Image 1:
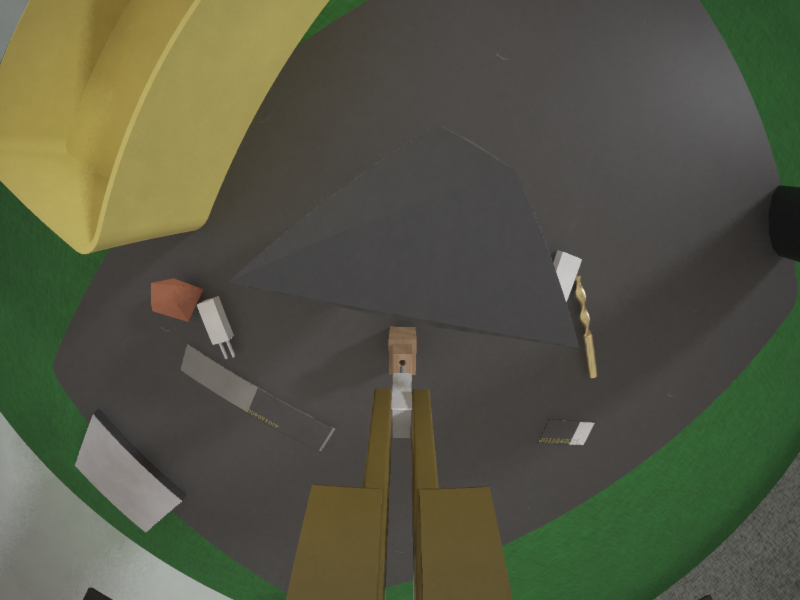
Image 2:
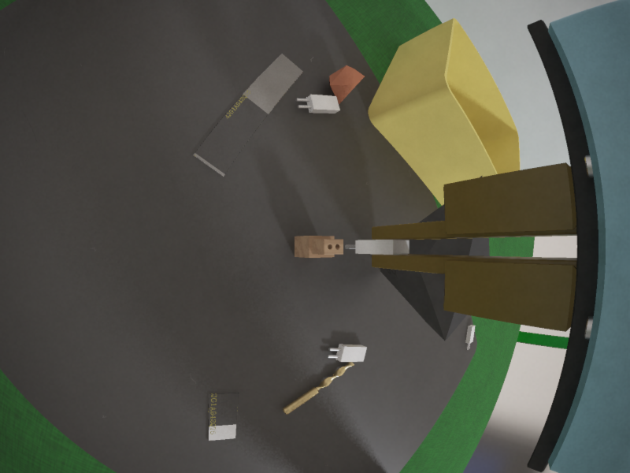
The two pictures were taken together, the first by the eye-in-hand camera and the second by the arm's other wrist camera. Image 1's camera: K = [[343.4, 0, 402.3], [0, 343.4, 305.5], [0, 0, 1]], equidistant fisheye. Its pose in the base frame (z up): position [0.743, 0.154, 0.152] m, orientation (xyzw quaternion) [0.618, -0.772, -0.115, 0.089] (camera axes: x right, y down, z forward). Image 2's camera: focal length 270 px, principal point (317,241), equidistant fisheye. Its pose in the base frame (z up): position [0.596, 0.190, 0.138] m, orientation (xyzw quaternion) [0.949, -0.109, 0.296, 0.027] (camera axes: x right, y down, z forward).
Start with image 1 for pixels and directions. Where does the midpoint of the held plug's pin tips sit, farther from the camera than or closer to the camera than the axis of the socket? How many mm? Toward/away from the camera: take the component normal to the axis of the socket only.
2.7 mm closer
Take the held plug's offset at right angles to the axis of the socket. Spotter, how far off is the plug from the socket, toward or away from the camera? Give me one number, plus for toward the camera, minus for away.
+2.7 mm
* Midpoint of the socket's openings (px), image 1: (402,368)
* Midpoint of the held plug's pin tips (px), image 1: (402,373)
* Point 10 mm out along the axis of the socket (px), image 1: (402,380)
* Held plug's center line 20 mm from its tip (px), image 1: (401,401)
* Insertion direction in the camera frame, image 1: [0.00, -0.29, 0.96]
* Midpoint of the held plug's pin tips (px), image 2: (350,246)
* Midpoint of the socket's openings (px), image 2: (334,246)
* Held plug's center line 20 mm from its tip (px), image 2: (379,246)
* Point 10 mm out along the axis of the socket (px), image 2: (346,246)
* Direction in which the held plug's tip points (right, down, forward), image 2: [-0.57, 0.01, 0.82]
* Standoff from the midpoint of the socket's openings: 9.5 mm
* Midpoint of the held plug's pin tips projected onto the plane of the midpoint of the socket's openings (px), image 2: (338,246)
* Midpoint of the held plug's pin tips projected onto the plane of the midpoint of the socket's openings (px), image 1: (402,362)
